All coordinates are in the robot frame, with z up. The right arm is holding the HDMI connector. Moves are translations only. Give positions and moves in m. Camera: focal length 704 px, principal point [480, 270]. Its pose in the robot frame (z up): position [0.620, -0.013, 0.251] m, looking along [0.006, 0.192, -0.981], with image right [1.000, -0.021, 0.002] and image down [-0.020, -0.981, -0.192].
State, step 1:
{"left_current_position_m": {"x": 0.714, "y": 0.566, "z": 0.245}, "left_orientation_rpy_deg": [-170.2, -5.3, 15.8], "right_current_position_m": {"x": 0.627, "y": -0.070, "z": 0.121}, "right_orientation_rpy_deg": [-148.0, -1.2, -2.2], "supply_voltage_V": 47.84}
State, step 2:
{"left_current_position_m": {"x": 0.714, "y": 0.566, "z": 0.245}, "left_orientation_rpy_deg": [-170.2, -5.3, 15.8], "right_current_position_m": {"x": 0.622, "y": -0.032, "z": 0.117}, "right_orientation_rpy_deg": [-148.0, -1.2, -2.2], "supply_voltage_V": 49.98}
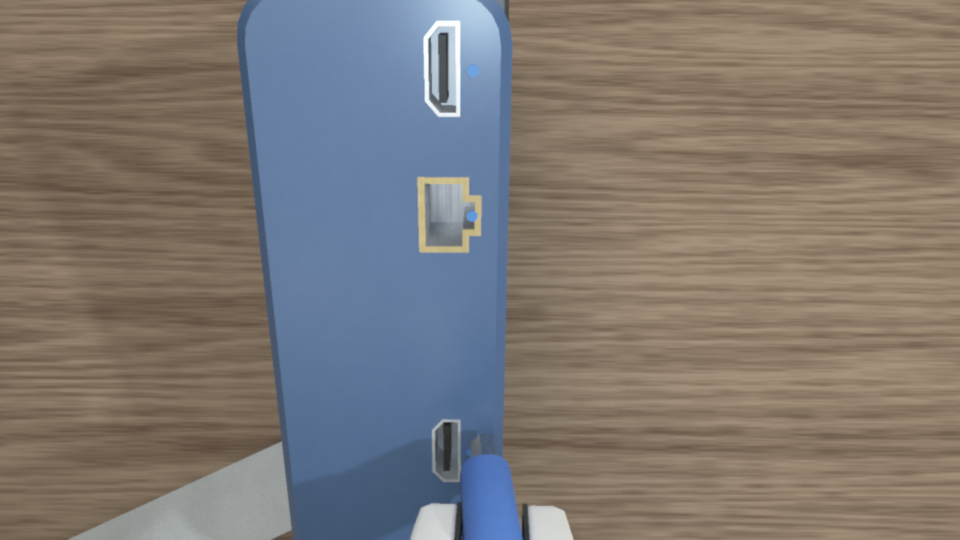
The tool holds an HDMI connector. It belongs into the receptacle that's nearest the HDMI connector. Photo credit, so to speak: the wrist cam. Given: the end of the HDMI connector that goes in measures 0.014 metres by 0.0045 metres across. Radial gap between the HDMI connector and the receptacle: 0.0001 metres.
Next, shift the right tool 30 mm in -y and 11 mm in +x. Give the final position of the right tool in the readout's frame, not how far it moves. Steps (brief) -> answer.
Now at {"x": 0.622, "y": -0.032, "z": 0.117}
Move by {"x": 0.011, "y": -0.030, "z": 0.000}
x: 0.622 + 0.011 = 0.633
y: -0.032 - 0.030 = -0.062
z: 0.117 + 0.000 = 0.117
Final answer: {"x": 0.633, "y": -0.062, "z": 0.117}
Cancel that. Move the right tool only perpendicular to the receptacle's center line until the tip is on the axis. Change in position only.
{"x": -0.007, "y": 0.000, "z": 0.000}
